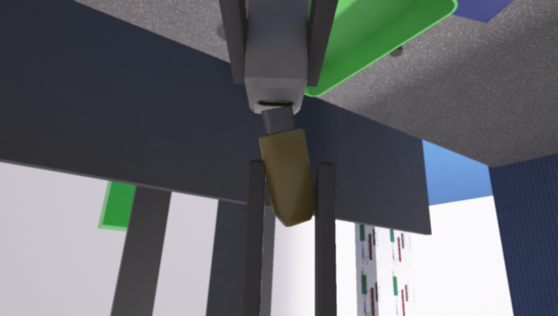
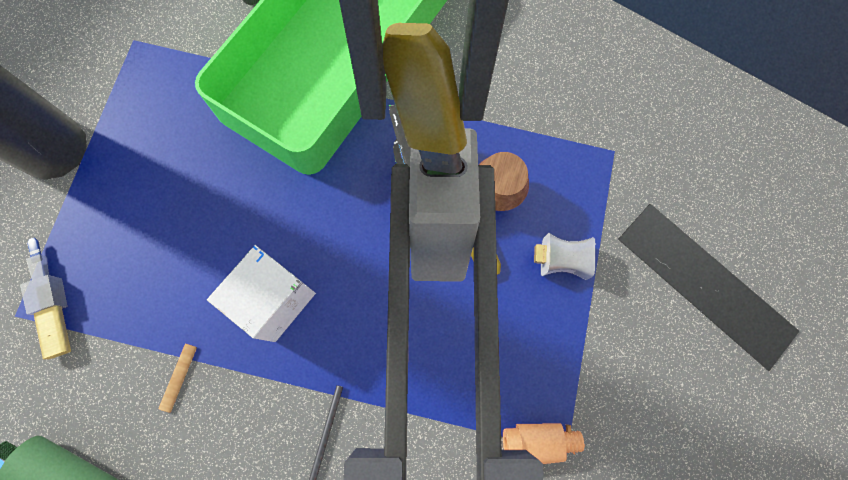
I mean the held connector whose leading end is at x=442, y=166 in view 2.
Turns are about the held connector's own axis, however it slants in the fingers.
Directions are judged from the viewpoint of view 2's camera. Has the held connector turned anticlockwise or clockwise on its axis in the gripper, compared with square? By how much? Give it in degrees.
24° clockwise
